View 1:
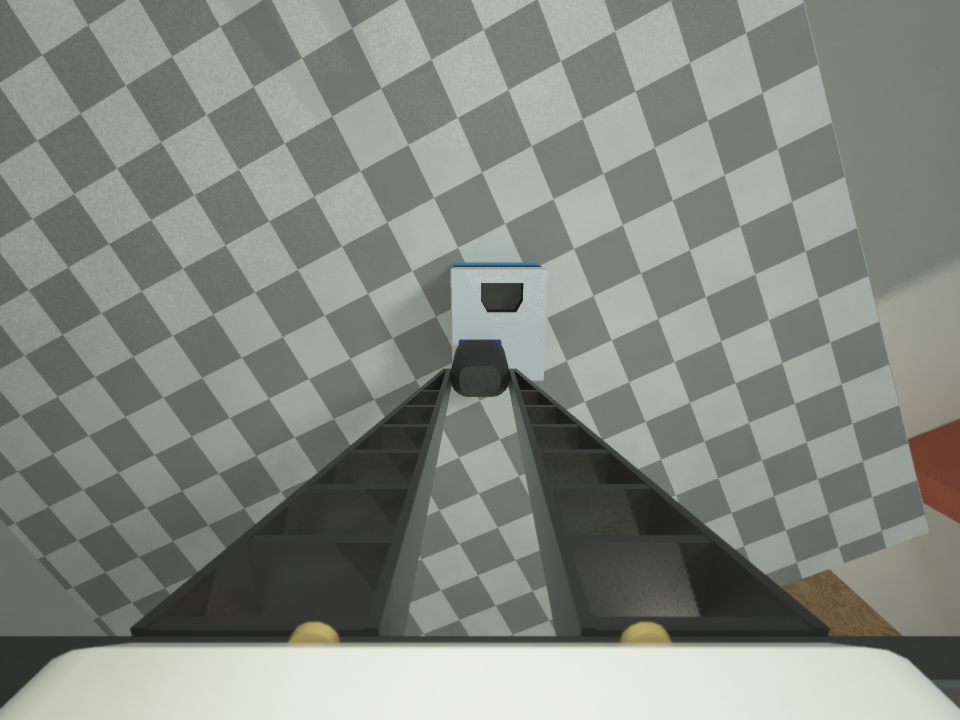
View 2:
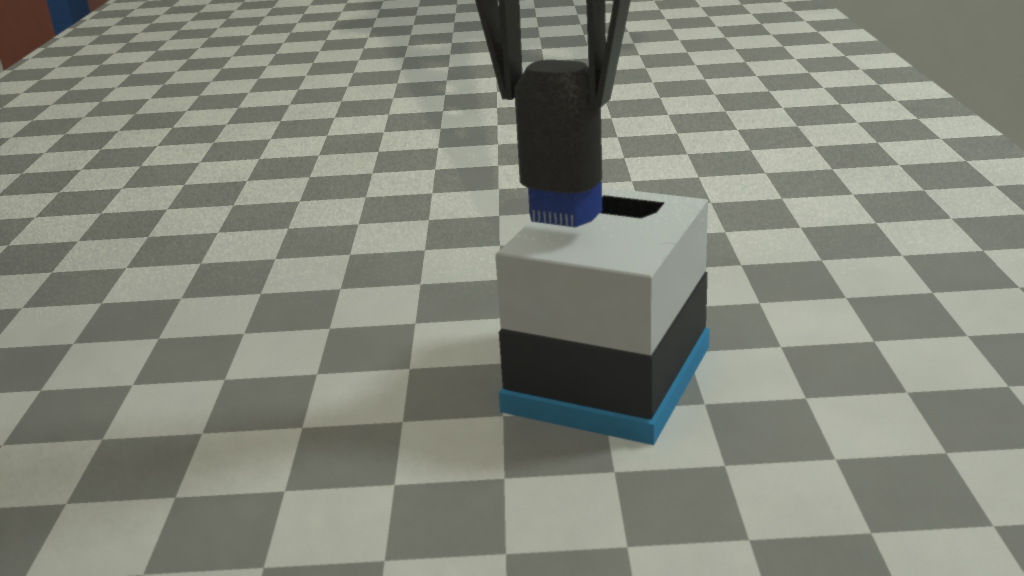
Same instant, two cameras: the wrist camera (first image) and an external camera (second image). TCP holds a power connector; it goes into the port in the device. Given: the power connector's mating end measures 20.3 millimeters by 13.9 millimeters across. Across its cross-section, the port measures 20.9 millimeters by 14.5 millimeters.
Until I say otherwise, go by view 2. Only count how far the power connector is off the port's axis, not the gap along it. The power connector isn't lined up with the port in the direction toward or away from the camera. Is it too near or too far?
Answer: Too near
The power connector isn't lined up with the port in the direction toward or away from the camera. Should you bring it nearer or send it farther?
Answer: Farther
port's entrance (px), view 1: (502, 297)
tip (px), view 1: (480, 352)
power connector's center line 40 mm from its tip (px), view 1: (480, 376)
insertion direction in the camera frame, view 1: [0.00, -0.26, 0.97]
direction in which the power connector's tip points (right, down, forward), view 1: [0.00, -0.26, 0.97]
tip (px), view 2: (562, 215)
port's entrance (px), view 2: (626, 207)
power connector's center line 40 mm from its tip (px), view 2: (557, 85)
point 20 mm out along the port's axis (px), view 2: (626, 147)
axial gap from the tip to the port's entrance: 6.6 mm
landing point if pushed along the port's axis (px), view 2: (562, 235)
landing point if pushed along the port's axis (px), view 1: (480, 349)
